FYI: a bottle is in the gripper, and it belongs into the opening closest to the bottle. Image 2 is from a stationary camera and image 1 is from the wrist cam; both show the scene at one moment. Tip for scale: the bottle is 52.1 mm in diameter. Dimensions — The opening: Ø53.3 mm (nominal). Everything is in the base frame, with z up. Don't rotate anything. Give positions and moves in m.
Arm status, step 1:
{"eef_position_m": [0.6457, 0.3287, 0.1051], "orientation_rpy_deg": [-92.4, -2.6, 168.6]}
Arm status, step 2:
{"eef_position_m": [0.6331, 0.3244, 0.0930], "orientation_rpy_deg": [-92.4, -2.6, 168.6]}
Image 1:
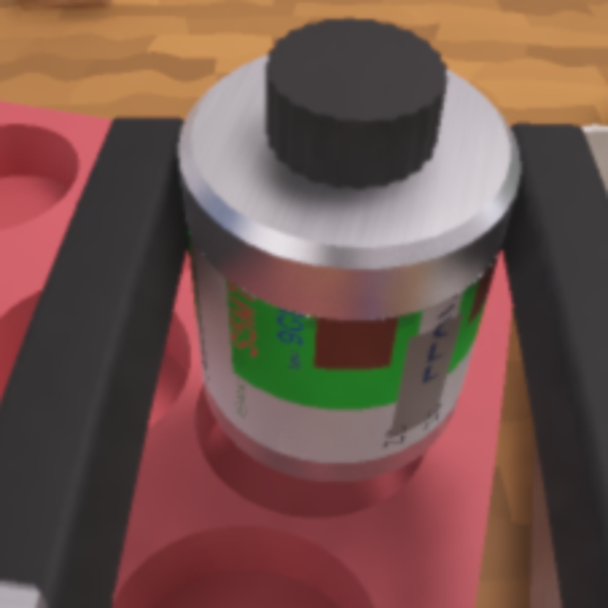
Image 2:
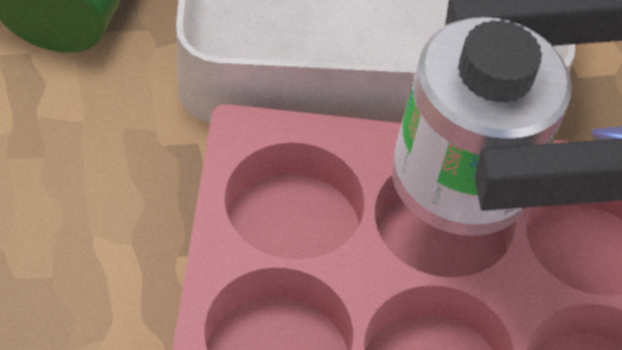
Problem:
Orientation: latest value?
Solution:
[-92.4, -2.6, 168.6]
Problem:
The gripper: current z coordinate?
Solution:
0.0930 m
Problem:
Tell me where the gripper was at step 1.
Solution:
[0.6457, 0.3287, 0.1051]
